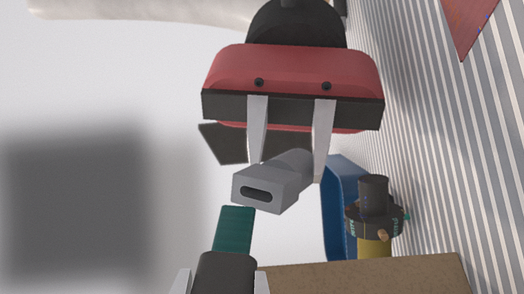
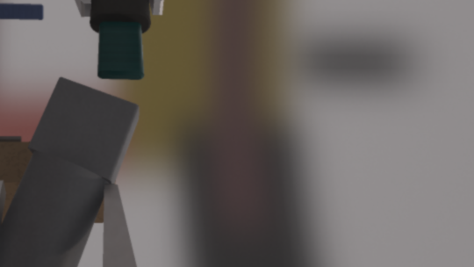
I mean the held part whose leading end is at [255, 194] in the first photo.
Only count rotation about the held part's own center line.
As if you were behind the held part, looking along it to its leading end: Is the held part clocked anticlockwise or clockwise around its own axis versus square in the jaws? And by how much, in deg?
anticlockwise, 3°
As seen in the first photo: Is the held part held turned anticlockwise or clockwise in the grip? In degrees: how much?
clockwise, 3°
